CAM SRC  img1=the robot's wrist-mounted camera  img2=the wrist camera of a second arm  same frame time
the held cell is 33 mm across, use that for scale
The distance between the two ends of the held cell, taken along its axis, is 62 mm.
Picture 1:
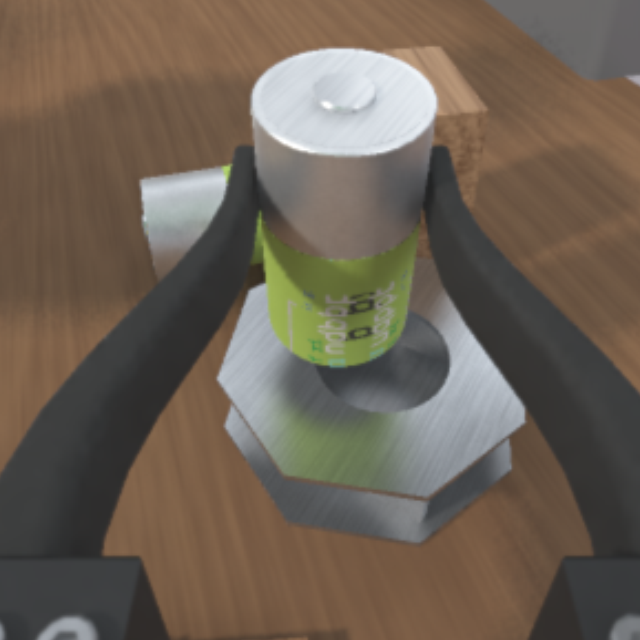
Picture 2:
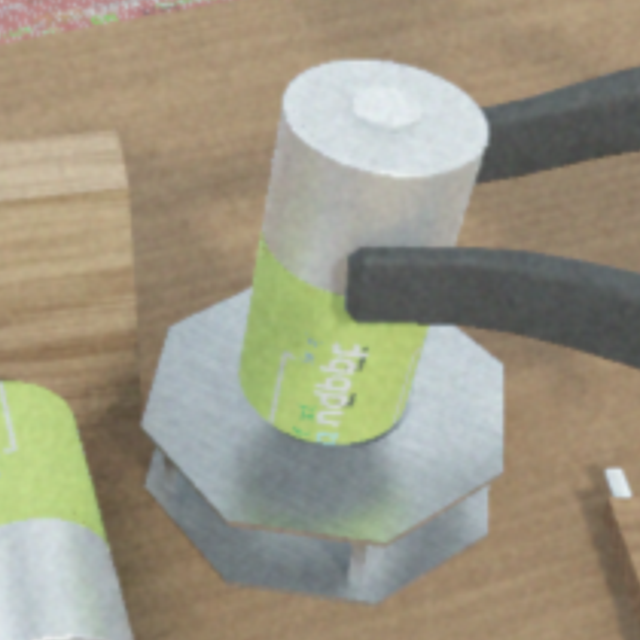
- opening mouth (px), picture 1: (381, 353)
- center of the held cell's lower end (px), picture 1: (337, 307)
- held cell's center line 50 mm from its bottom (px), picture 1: (342, 143)
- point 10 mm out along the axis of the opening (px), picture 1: (384, 326)
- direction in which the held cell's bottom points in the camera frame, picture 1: [-0.01, 0.74, 0.67]
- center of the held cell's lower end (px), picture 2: (322, 381)
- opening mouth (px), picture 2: (332, 387)
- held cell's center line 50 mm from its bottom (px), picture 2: (372, 169)
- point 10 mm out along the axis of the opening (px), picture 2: (335, 353)
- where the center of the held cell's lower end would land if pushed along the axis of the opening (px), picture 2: (318, 427)
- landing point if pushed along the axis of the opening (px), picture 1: (337, 343)
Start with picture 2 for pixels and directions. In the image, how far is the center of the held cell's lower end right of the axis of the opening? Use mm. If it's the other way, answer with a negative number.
-2
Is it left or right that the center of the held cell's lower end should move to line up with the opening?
right
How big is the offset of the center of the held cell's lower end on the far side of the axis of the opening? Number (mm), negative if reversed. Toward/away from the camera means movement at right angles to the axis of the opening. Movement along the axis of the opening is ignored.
-11
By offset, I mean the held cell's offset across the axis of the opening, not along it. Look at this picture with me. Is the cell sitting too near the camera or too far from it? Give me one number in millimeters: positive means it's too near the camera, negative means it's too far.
+11 mm
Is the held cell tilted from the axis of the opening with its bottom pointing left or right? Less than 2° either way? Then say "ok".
left
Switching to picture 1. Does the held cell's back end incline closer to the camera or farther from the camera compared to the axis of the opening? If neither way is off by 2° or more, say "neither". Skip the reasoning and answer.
closer
